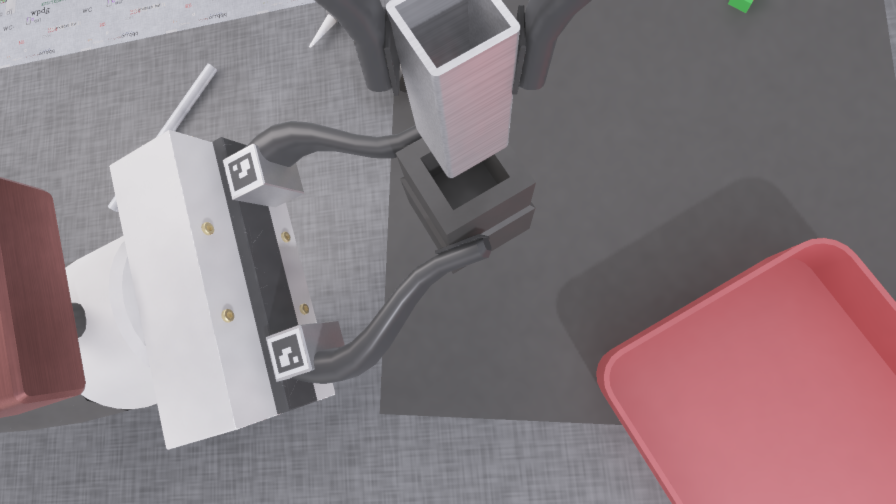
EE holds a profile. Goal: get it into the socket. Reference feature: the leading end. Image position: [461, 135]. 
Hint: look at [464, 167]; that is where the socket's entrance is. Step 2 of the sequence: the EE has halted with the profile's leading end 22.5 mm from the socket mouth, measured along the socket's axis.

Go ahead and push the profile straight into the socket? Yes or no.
Yes. It's lined up and straight, so push it straight in.
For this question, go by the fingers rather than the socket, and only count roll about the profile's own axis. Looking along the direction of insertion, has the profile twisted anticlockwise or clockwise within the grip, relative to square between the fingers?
anticlockwise
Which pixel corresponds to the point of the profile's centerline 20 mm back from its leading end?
[458, 97]
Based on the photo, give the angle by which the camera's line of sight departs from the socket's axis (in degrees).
24.2 deg
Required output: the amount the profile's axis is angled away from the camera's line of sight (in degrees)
27.7 deg
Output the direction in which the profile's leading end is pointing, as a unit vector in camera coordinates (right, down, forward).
[0.06, 0.26, 0.96]
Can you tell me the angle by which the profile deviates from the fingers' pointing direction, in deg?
2.8 deg
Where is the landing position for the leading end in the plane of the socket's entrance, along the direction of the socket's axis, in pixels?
[464, 167]
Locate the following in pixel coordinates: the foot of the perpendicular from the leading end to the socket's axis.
[462, 135]
